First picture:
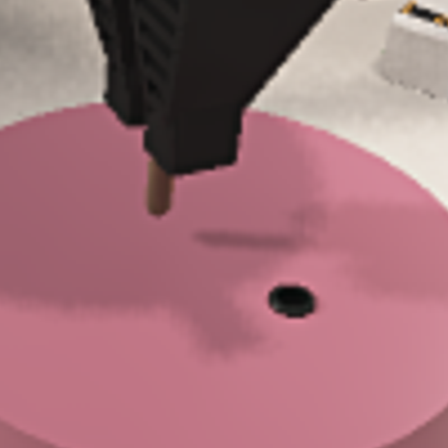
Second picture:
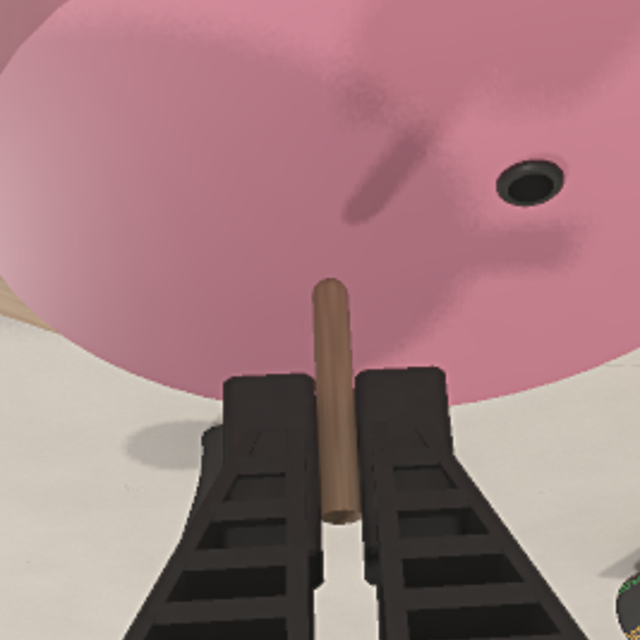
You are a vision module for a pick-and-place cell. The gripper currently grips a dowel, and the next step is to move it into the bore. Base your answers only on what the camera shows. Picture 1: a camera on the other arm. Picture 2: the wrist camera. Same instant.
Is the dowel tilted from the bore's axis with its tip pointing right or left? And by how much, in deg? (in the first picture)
0°

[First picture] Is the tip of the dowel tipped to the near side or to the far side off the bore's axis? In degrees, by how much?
0°

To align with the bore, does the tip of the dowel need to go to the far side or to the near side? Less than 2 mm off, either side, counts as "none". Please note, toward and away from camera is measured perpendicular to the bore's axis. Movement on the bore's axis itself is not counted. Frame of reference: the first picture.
Near side

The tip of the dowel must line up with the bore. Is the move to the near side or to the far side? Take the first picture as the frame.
Near side
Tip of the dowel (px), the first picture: [157, 213]
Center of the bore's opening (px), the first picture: [292, 297]
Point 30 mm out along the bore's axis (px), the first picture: [320, 137]
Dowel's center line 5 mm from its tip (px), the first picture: [160, 188]
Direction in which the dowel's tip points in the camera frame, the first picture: [-0.11, 0.79, 0.60]
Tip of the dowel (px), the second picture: [329, 281]
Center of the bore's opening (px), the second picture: [531, 188]
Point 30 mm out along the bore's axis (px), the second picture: [573, 425]
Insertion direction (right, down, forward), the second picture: [-0.06, -0.85, 0.52]
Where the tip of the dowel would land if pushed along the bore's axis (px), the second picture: [328, 259]
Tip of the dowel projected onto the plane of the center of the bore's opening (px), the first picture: [155, 229]
